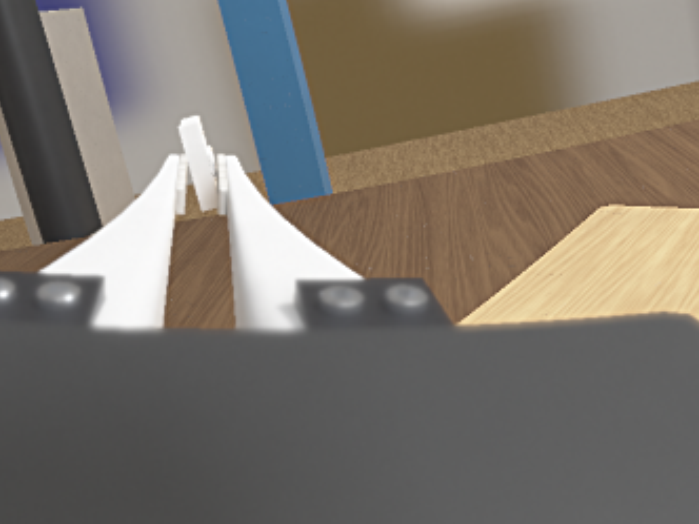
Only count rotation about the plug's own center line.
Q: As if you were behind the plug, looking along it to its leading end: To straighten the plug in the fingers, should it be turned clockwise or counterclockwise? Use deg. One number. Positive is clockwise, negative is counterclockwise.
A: 16
